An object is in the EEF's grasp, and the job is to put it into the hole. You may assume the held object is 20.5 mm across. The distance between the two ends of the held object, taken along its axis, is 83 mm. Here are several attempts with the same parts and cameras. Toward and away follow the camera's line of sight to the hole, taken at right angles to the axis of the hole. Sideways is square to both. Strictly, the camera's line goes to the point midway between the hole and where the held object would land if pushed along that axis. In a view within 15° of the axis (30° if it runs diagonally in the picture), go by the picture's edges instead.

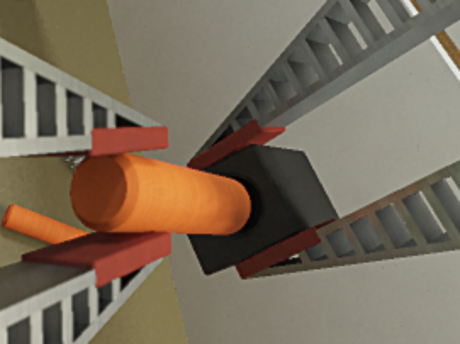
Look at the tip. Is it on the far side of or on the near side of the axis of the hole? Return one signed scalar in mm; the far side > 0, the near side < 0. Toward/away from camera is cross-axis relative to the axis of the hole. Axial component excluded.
0

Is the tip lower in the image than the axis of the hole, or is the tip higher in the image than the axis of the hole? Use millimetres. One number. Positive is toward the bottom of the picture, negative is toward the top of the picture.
0
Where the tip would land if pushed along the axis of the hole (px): (232, 205)
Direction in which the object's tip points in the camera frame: [0.49, 0.18, 0.85]

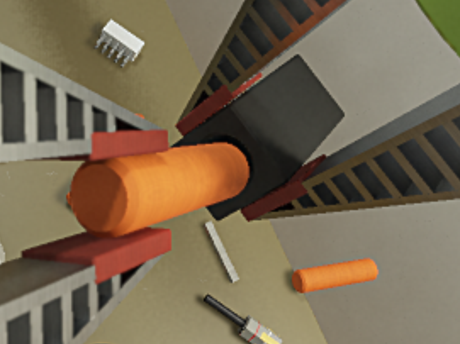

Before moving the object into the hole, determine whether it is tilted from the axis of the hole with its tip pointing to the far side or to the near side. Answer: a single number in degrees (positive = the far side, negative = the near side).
+18.2

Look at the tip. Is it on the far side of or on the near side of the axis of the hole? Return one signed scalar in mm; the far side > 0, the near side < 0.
-6
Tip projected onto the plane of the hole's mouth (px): (237, 157)
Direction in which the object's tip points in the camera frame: [0.48, 0.00, 0.87]

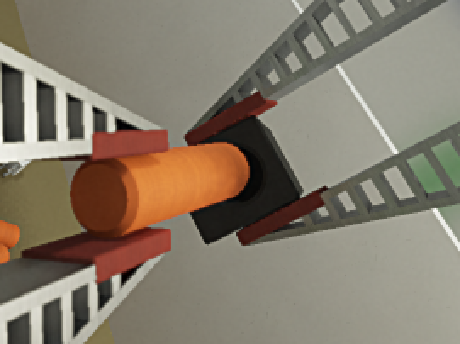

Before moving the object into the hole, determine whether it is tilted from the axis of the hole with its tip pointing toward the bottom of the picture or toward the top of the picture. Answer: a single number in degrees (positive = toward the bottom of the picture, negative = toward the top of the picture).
-4.9

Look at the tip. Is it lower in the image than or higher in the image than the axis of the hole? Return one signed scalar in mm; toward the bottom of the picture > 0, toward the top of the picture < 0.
-2

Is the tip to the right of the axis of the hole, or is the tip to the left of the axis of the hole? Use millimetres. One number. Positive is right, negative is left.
-2
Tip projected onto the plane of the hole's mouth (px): (228, 170)
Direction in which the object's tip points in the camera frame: [0.48, 0.00, 0.87]

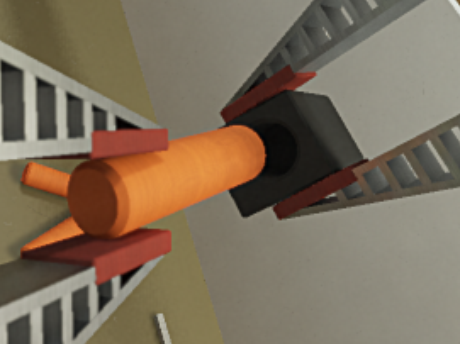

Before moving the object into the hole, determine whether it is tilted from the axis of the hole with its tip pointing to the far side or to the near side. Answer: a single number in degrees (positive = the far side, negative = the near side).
-7.2

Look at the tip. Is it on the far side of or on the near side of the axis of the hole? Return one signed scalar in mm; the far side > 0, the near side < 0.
+4

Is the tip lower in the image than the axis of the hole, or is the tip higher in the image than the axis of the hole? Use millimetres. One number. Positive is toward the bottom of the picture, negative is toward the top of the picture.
-1
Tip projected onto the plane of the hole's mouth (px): (257, 150)
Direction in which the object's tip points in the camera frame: [0.58, -0.10, 0.81]

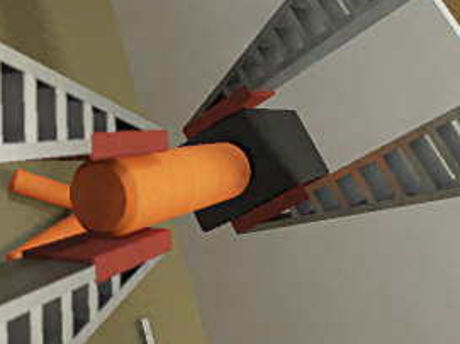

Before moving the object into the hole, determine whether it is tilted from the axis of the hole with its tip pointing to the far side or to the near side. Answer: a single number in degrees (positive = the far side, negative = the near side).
0.0

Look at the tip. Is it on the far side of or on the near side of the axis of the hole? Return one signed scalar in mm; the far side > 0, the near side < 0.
-6

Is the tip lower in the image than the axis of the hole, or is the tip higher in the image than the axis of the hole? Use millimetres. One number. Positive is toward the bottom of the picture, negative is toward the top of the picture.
+1
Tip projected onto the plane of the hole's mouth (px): (241, 166)
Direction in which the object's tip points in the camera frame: [0.49, 0.00, 0.87]
